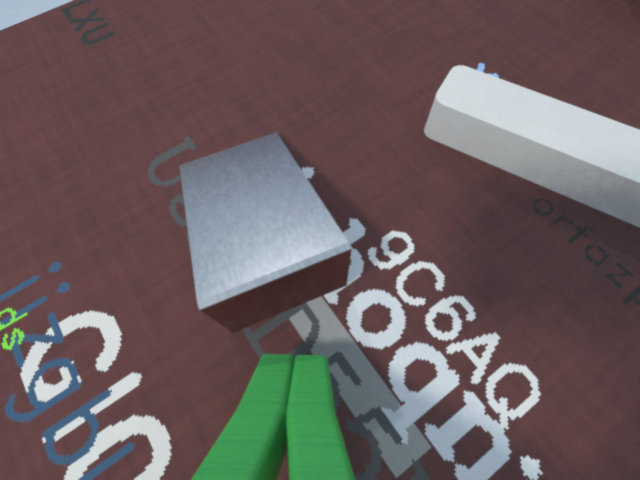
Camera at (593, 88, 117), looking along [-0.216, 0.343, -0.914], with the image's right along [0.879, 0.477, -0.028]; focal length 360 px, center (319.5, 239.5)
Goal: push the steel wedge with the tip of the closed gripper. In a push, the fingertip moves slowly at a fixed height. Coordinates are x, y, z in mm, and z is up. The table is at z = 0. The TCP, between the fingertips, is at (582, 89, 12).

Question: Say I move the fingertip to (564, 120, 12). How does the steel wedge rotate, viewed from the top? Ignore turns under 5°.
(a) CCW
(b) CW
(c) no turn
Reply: a

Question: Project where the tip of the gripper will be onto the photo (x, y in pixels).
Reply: (296, 256)

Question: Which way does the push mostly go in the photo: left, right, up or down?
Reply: up

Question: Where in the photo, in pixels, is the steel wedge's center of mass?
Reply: (260, 231)

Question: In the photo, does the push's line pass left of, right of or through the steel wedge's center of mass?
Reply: Right of it
